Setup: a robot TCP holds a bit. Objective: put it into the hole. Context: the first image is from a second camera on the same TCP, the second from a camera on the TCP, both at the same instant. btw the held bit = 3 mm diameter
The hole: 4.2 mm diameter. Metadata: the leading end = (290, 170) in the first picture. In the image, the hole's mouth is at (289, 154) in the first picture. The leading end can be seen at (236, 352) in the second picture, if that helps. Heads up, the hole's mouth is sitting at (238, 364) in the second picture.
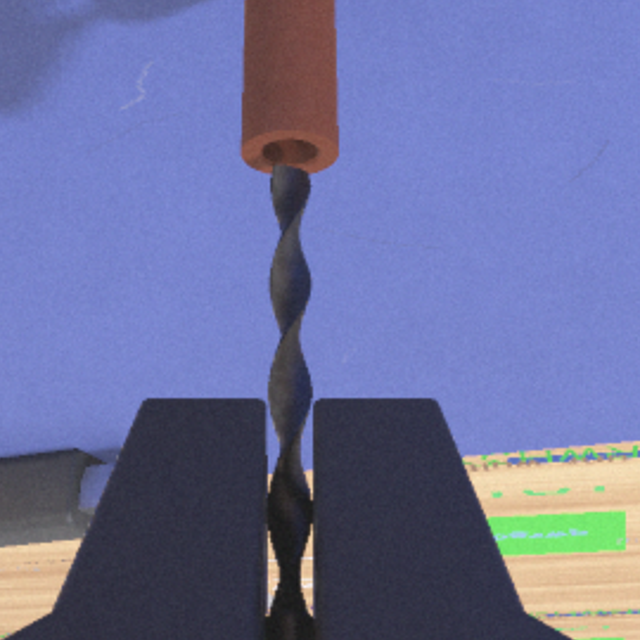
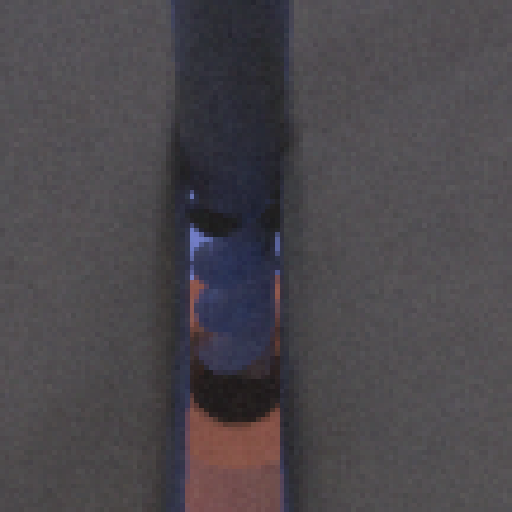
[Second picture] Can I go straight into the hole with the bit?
Yes. It's lined up and straight, so guide it straight in.
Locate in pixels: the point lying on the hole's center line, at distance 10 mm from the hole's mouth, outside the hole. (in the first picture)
(289, 281)
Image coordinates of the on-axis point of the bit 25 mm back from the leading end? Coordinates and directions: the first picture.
(289, 530)
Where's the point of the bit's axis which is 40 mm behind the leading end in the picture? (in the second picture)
(231, 68)
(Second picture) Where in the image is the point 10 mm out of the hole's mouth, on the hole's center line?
(236, 314)
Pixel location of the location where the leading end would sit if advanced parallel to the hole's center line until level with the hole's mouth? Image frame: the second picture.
(236, 358)
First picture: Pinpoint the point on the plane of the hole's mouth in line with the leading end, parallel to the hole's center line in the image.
(290, 155)
